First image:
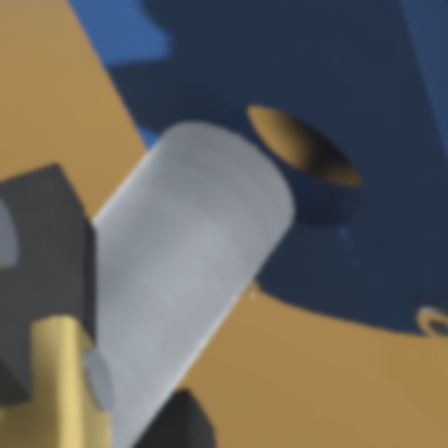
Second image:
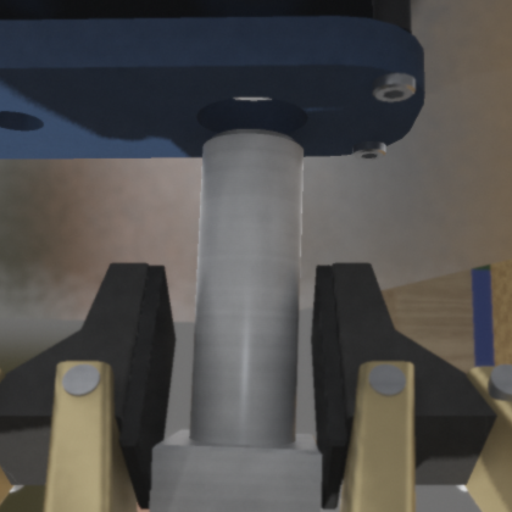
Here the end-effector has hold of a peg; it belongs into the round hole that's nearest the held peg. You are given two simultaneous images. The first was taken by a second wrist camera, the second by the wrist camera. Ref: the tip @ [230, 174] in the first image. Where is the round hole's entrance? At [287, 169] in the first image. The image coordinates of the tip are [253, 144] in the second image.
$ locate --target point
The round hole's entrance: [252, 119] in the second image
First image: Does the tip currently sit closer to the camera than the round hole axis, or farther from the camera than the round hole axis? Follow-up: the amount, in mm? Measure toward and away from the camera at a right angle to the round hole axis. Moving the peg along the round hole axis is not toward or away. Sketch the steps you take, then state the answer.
The first image: tip at [230, 174], round hole at [287, 169]
The second image: tip at [253, 144], round hole at [252, 119]
Let g be the gap along the axis, d the offset away from the first image's camera, and s the offset to the right in the first image
s ≈ -4.5 mm
In the first image it looks 3.7 mm out along the axis: 0.83 g + 0.55 d + 0.01 s = 3.7
In the second image it looks 0.2 mm across the axis (right is positive): 0.77 d + 0.64 s = 0.2
Solving: g = 1.9 mm, d = 4.0 mm
Final answer: 4.0 mm farther
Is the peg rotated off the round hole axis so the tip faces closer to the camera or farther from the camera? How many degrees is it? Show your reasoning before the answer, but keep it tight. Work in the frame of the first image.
If it were straight, the peg would be seen about 58° from end-on
It's seen about 57° from end-on
Its back end leans 58 - 57 = 1° closer to the camera, so its tip points farther from the camera
Final answer: 1 degree farther
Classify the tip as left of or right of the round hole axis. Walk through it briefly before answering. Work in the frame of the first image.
Tip at [230, 174], round hole at [287, 169]
Gap along the axis ≈ 1.9 mm
Pushed straight in, it lands at [239, 162]
Its miss has a component of 43.6 px left
Scale that way ≈ 9.78 px/mm
Offset = 43.6 / 9.78 = 4.5 mm
Final answer: Left
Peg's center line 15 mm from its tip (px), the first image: [151, 278]
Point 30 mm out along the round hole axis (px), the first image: [126, 401]
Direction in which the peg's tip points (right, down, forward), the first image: [0.56, -0.72, 0.41]
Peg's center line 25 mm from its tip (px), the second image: [247, 300]
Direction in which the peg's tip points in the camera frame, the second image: [0.03, -0.99, 0.13]
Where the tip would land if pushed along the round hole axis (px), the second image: [253, 132]
